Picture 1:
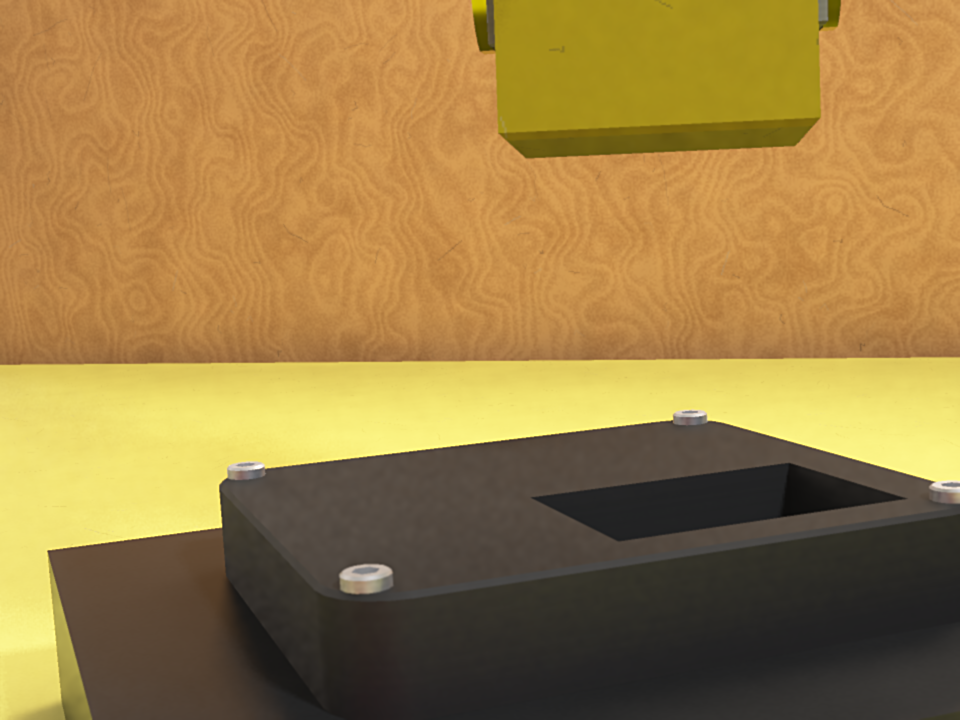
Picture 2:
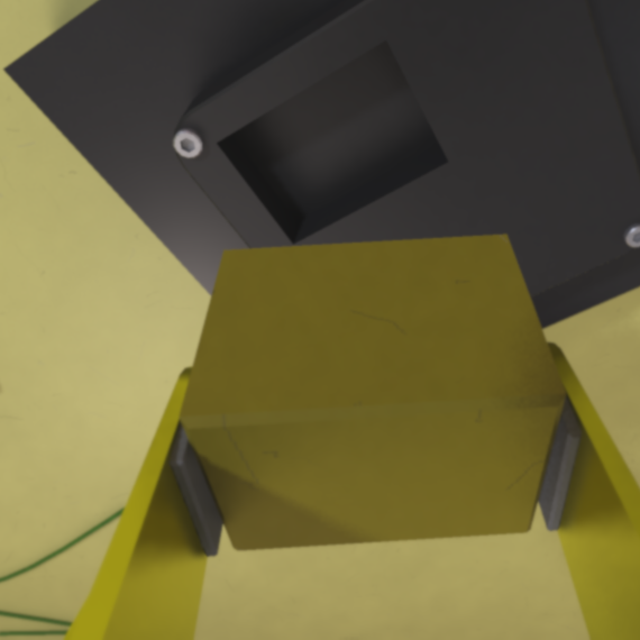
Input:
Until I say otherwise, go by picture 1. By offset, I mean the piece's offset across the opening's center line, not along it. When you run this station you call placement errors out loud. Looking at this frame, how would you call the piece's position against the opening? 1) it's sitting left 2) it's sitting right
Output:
1
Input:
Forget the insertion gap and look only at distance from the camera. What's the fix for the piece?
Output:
Move it toward the camera.
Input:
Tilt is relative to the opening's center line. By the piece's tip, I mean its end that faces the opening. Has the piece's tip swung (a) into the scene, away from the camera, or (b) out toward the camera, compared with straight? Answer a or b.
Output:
b
